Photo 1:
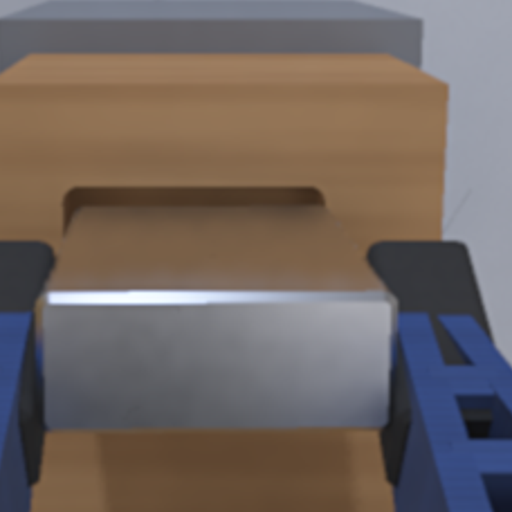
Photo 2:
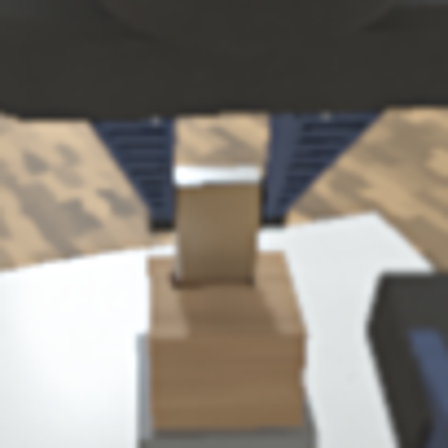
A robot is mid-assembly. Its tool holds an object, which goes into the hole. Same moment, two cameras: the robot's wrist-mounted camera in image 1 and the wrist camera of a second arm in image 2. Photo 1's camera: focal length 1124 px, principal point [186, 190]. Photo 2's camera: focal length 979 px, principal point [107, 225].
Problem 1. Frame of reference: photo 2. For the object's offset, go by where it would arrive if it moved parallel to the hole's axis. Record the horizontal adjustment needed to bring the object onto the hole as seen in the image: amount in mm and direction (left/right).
0.8 mm left
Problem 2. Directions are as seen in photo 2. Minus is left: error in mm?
0.8 mm
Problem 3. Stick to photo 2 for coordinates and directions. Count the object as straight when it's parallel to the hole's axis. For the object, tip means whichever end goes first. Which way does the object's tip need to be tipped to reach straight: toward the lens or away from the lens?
Away from the lens, by 2°.
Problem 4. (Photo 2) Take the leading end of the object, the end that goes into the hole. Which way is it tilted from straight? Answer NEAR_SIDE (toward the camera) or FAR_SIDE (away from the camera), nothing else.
NEAR_SIDE
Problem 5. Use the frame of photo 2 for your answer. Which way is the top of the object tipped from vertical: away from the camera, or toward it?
away
